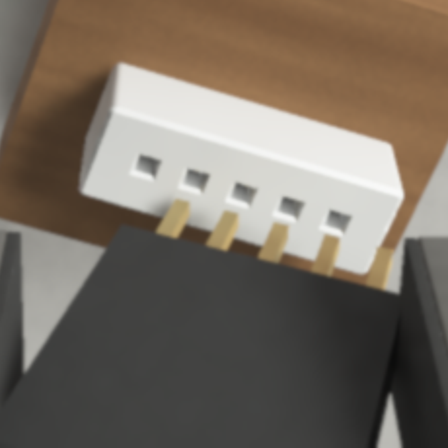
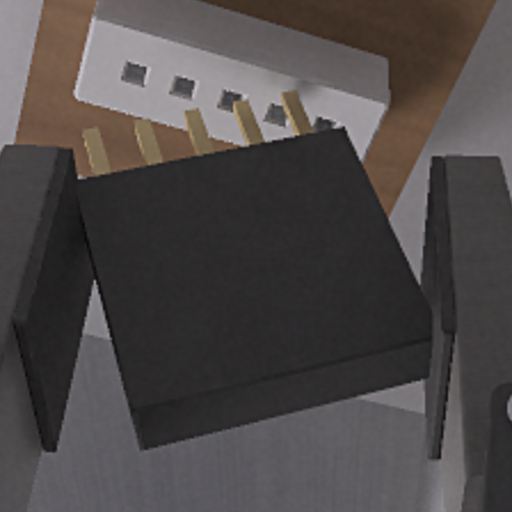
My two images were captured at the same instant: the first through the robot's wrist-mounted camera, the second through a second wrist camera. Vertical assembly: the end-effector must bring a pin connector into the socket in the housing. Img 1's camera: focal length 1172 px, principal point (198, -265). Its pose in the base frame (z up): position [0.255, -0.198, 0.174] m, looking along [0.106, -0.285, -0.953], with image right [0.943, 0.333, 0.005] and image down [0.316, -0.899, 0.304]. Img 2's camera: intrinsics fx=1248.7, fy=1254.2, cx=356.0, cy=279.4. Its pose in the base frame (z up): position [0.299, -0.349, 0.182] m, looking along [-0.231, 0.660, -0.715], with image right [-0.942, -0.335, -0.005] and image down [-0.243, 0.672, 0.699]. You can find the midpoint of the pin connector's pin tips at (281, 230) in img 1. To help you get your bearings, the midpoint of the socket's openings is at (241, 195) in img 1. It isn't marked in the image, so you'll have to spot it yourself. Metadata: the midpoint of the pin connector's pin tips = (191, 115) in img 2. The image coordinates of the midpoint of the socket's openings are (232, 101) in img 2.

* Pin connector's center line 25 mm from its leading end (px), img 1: (199, 417)
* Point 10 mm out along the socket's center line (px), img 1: (246, 268)
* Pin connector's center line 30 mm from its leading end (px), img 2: (274, 342)
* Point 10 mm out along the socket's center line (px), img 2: (224, 163)
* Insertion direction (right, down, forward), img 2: [0.01, -0.70, 0.71]
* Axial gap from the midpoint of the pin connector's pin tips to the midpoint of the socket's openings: 3.8 mm
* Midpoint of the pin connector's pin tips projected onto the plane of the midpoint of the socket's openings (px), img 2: (195, 93)
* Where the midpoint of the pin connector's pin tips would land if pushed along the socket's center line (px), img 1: (278, 203)
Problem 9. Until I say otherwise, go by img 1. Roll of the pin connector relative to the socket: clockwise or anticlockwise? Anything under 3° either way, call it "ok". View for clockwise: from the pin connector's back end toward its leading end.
Anticlockwise
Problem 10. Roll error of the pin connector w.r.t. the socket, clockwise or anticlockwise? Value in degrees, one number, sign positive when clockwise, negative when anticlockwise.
-18
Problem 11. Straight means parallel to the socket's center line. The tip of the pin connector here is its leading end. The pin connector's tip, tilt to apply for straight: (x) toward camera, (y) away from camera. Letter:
x
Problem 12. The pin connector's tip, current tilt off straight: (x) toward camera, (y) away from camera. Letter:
y
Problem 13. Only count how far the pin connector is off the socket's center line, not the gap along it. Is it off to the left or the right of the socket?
right
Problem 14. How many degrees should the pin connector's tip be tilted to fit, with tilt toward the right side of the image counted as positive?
-18°
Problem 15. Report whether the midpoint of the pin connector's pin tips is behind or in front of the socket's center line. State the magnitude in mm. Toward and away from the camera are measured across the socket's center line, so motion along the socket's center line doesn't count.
Behind, 1.4 mm
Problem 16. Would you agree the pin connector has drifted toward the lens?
No
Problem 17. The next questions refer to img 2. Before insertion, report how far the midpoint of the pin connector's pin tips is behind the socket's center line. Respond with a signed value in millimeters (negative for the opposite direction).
-0.3
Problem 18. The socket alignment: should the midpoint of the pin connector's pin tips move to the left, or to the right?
Right
